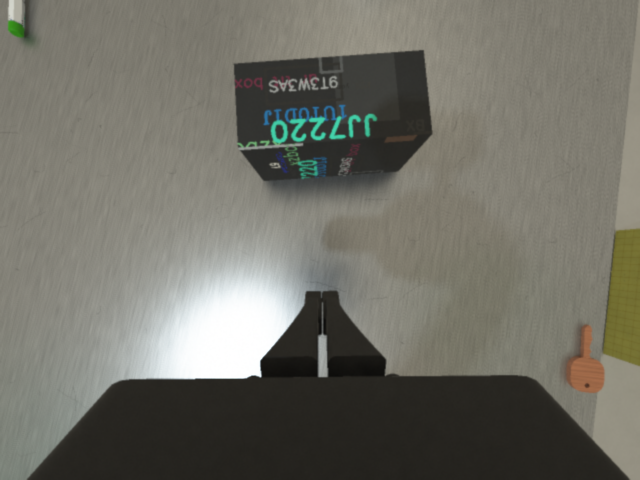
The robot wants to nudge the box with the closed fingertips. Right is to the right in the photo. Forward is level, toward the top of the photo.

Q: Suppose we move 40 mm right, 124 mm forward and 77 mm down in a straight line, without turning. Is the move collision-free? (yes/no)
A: no
